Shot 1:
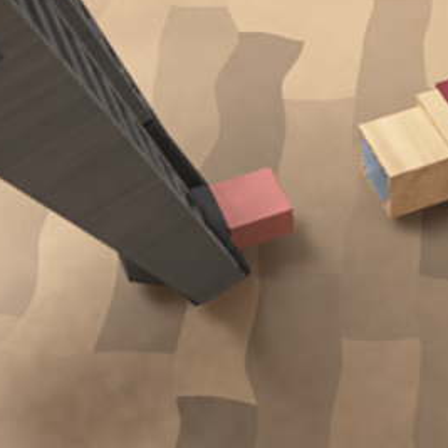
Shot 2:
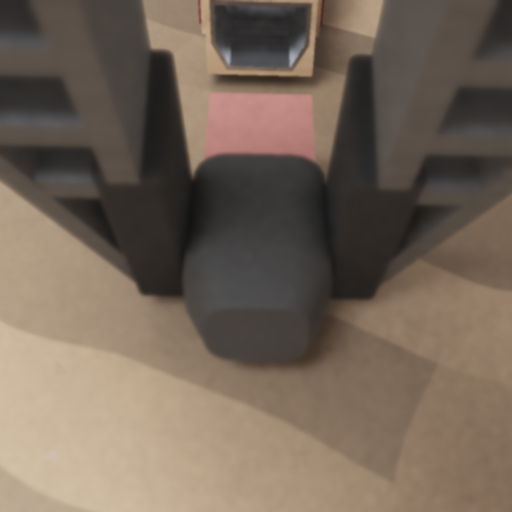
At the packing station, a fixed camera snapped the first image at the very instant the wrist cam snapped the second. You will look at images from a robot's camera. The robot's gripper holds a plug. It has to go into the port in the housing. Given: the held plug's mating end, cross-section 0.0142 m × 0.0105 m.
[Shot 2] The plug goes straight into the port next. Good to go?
Yes. It's lined up and straight, so push it straight in.
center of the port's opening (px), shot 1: (374, 172)
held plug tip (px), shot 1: (282, 202)
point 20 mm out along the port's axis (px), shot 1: (295, 197)
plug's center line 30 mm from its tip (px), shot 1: (157, 243)
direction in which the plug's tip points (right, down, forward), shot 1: [0.90, -0.32, 0.30]
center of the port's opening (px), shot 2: (260, 37)
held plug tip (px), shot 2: (260, 123)
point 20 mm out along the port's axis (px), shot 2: (258, 110)
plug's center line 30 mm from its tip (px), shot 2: (257, 278)
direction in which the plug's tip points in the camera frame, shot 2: [0.00, -0.75, 0.66]
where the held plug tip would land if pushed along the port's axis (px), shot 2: (262, 37)
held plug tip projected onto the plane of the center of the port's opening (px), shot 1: (375, 172)
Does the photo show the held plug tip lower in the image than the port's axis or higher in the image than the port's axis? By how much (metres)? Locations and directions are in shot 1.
lower, 0.0002 m
